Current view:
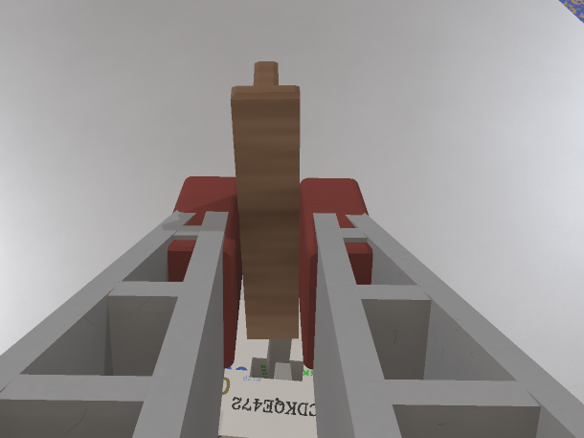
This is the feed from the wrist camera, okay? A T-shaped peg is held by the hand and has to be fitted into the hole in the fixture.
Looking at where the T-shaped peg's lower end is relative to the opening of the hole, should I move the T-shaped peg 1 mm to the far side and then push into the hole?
Not yet. Swing the T-shaped peg's tail end 5° left and 10° to the near side, pivoting on its bottom. Roll it 7° clockwise, as seen from its tail end. Then make that move, and push it straight in.
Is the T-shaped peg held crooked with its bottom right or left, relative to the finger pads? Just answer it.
right
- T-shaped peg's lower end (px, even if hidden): (273, 320)
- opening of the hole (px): (278, 354)
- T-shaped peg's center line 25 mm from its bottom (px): (270, 225)
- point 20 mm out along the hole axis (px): (271, 307)
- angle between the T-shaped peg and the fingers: 69°
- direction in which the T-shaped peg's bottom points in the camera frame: [0.02, 0.76, 0.65]
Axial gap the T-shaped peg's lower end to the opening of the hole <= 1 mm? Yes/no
no
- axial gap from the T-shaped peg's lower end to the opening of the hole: 16 mm
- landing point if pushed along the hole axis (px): (278, 357)
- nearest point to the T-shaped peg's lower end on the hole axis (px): (272, 317)
